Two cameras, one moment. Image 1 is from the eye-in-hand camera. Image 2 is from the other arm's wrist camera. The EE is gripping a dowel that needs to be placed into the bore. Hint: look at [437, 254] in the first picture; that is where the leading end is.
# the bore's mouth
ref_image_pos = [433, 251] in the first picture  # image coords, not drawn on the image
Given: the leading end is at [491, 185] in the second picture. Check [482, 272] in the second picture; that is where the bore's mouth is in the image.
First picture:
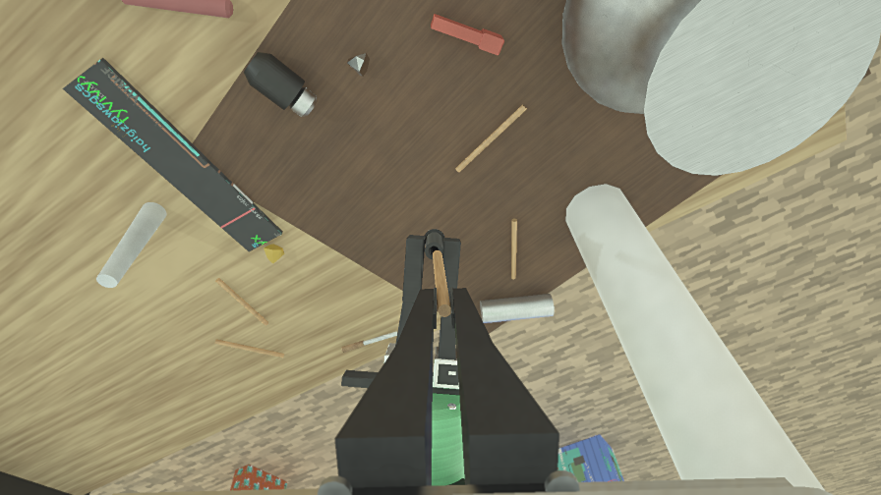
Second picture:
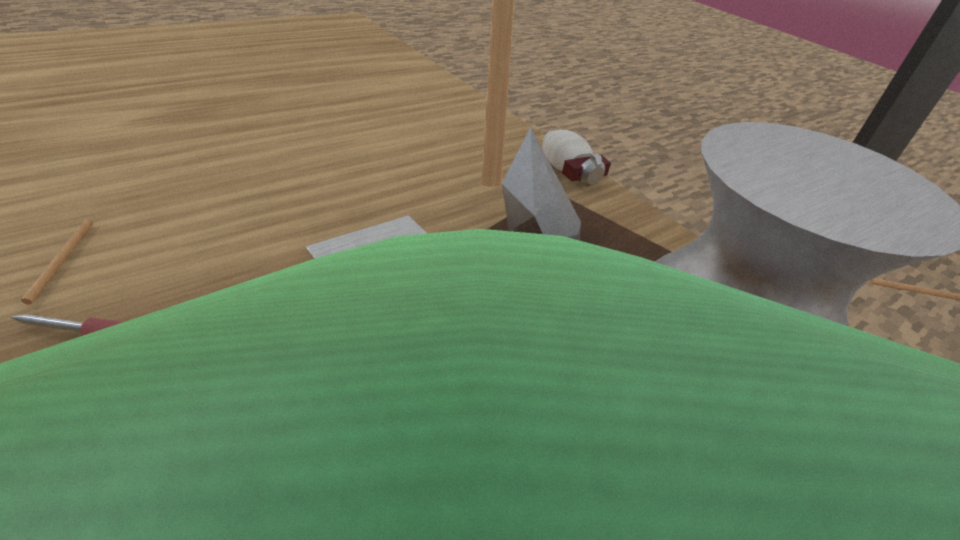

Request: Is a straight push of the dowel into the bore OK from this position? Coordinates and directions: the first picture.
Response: No. Swing the dowel's rear end 2 degrees to the left, pivoting on its leading end. Shift the dowel 1.9 mm to the left and 3.6 mm toward the bottom of the picture. Then guide it straight in.
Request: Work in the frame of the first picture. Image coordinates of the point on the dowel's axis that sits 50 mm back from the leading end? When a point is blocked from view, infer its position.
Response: [441, 289]
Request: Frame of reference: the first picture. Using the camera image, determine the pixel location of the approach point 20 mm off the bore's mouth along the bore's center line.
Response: [433, 261]
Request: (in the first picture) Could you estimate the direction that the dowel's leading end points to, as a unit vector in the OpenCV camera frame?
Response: [-0.04, -0.26, 0.97]
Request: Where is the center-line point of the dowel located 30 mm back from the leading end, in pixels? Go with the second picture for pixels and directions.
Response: [500, 48]
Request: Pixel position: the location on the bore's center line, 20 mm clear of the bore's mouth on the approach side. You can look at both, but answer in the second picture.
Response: [484, 188]
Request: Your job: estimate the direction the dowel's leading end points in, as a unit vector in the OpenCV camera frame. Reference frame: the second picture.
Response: [-0.06, 0.96, 0.26]
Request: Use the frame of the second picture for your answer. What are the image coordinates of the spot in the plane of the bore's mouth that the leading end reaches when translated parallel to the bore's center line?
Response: [489, 268]
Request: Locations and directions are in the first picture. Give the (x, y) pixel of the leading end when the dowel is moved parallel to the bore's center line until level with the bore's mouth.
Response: [437, 244]
